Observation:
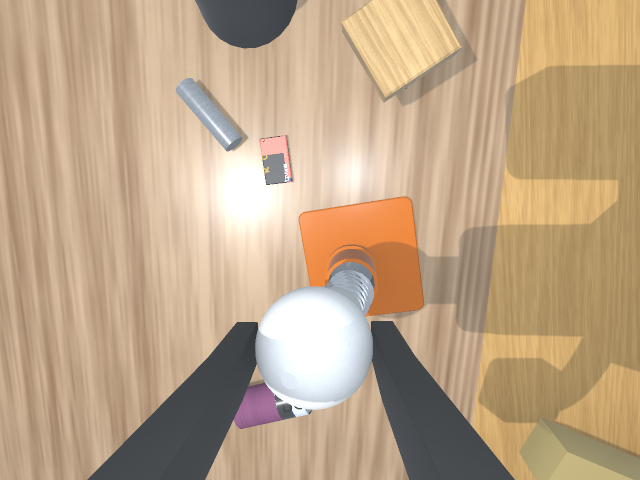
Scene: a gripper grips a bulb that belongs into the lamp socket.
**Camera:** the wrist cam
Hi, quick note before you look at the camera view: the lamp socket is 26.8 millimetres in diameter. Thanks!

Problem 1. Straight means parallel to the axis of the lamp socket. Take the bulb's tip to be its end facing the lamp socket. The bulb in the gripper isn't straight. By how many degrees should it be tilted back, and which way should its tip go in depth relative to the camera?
6°, tip away from the camera

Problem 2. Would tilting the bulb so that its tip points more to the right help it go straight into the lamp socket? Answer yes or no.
no
